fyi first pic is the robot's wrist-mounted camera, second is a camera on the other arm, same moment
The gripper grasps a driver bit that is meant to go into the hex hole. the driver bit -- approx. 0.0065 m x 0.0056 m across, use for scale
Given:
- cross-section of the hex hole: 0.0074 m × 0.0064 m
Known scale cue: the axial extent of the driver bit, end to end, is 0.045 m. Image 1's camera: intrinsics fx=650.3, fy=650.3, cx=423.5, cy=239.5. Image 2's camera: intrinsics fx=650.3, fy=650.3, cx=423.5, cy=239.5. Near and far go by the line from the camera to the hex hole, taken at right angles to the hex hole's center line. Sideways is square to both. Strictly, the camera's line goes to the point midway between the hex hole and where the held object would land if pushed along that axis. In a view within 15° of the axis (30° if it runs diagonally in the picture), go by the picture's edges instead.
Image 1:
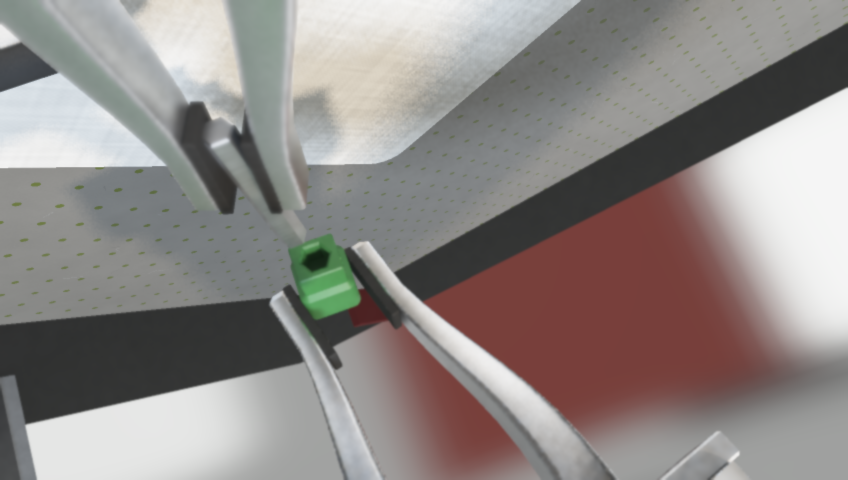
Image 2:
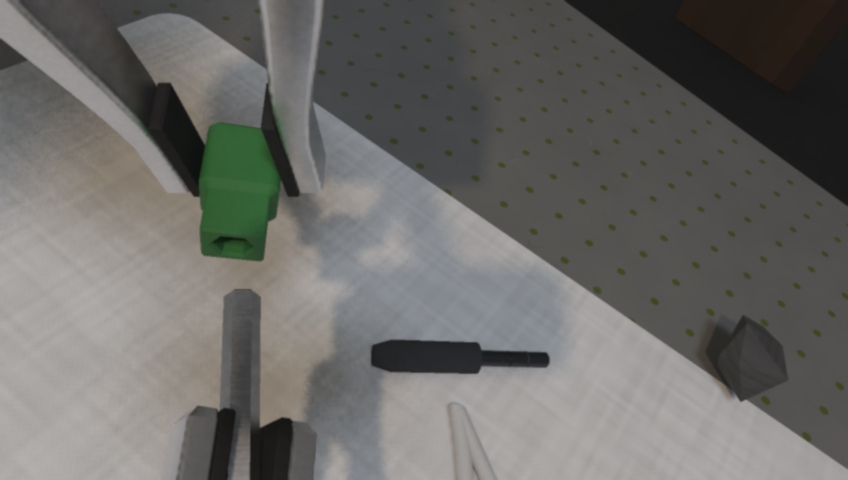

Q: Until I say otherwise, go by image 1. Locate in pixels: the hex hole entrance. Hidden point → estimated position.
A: [315, 257]
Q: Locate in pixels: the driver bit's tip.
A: [294, 236]
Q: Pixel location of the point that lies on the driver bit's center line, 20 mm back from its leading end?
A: [265, 197]
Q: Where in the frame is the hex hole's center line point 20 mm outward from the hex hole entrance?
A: [297, 219]
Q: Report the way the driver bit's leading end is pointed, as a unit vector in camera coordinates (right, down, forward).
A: [0.12, 0.41, 0.91]
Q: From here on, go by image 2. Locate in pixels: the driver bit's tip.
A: [242, 294]
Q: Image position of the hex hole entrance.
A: [232, 247]
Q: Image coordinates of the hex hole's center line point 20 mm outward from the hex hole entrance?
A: [218, 351]
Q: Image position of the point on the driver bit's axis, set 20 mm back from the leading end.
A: [240, 404]
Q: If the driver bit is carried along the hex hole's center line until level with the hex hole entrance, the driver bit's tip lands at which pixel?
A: [247, 255]
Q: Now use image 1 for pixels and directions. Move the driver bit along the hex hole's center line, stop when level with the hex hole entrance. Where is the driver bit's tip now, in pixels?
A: [301, 251]
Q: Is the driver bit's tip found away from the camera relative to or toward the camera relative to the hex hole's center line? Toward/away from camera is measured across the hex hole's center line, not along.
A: Away
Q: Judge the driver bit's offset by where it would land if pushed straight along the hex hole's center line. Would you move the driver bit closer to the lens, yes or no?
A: Yes
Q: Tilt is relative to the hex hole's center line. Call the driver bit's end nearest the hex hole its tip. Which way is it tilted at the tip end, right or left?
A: right
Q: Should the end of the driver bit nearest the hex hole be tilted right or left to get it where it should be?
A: left
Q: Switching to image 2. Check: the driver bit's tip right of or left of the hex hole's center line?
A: Right
